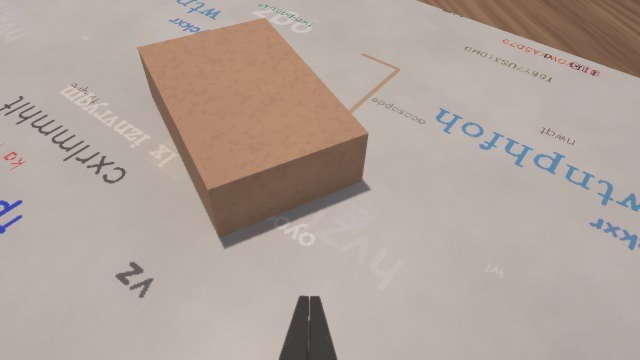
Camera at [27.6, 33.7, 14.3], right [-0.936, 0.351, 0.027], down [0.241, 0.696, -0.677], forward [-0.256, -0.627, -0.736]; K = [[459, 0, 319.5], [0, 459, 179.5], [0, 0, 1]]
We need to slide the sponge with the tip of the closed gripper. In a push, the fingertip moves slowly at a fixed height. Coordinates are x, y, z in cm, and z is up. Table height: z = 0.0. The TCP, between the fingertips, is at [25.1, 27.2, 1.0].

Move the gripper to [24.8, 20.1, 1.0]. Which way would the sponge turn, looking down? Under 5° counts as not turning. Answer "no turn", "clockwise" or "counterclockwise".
no turn

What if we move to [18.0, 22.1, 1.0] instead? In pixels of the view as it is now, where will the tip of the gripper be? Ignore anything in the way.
[426, 148]

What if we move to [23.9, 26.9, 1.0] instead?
[341, 285]

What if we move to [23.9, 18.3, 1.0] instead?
[268, 121]

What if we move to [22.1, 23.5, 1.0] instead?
[352, 195]

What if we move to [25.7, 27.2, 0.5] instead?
[292, 315]
